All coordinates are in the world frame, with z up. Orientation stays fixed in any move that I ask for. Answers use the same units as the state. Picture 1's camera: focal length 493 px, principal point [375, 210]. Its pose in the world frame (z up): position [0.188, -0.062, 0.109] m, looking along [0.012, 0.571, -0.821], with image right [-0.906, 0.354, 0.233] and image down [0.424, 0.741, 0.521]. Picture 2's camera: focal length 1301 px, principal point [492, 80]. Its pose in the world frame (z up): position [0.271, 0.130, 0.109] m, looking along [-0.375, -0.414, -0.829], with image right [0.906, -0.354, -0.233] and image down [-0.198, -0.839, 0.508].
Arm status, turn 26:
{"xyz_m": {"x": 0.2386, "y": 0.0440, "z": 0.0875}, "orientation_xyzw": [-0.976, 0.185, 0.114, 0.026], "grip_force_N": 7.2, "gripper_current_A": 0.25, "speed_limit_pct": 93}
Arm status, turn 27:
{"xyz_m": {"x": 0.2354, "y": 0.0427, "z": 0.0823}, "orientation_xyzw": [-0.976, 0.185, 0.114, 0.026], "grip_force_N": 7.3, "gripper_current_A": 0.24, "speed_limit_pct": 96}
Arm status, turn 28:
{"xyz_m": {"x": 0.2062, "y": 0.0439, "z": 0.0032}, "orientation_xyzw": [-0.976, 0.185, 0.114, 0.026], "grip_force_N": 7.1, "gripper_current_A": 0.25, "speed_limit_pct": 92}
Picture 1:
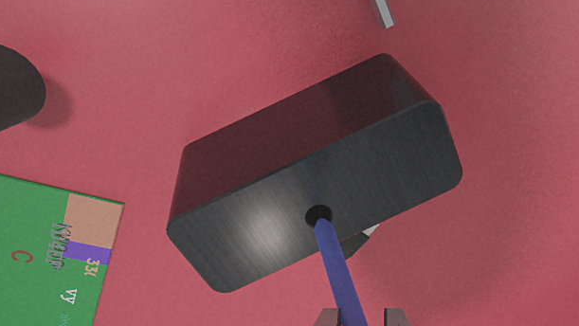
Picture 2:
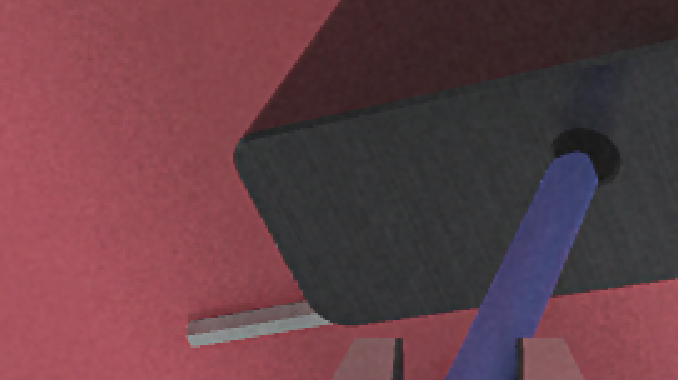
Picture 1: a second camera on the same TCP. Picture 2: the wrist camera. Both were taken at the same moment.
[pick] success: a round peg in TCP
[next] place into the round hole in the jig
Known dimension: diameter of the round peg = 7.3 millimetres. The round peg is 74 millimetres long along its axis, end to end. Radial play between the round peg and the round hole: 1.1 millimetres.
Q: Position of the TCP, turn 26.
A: {"x": 0.2386, "y": 0.0440, "z": 0.0875}

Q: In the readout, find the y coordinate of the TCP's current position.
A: 0.0439

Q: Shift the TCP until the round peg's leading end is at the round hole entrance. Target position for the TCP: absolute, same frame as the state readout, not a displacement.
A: {"x": 0.2063, "y": 0.0429, "z": 0.0006}

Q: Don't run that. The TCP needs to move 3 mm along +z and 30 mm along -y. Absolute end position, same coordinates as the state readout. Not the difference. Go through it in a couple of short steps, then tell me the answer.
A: Now at {"x": 0.2062, "y": 0.0439, "z": 0.0032}
Move by {"x": 0.0000, "y": -0.0300, "z": 0.0030}
x: 0.2062 + 0.0000 = 0.2062
y: 0.0439 - 0.0300 = 0.0139
z: 0.0032 + 0.0030 = 0.0062
=> {"x": 0.2062, "y": 0.0139, "z": 0.0062}
